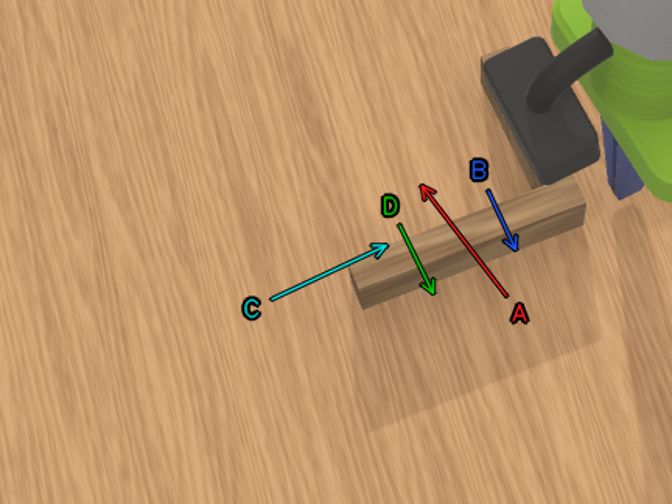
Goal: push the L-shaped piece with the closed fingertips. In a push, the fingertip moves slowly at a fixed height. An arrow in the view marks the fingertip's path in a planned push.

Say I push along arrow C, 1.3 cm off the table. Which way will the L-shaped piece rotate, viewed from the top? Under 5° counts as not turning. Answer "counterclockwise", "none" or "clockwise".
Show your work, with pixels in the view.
The push goes from [271, 299] to [385, 245].
In the view, it goes mostly right.
The center of mass is at [491, 195].
The push's line passes through the center of mass.
Pushing right, through the center of mass, slides it with almost no turn.
Answer: none
